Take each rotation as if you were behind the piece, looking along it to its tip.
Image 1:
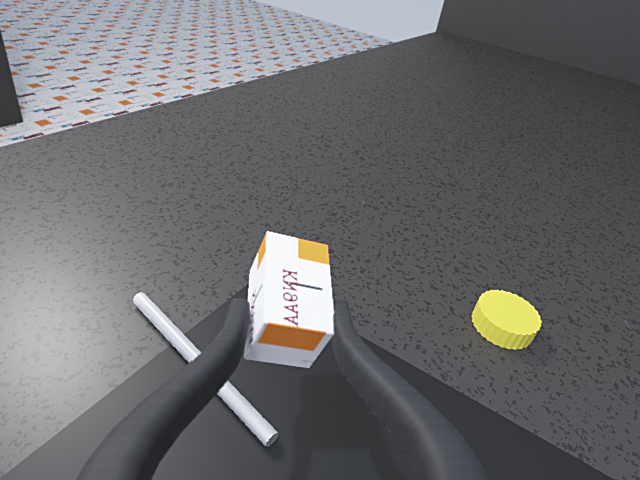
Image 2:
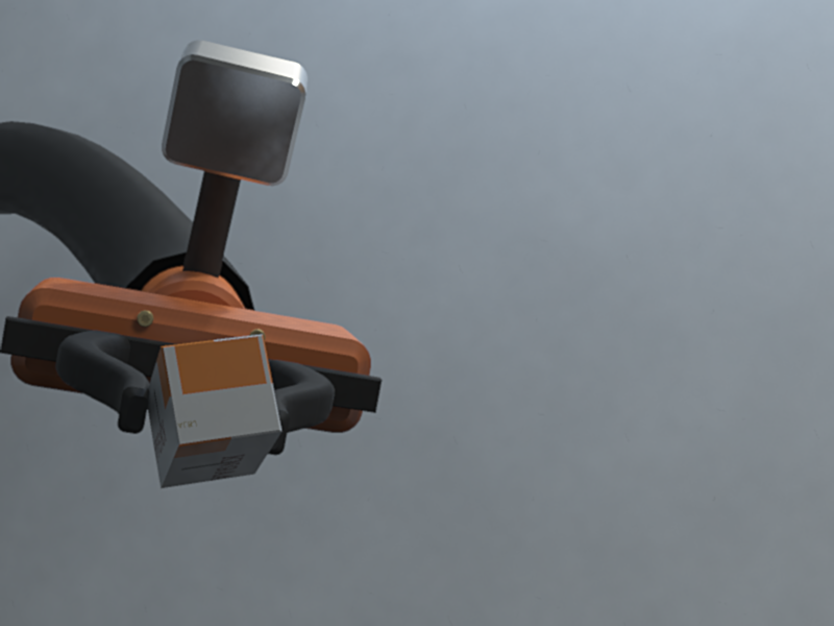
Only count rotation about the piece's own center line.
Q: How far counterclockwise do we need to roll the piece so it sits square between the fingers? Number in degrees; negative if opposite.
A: 18
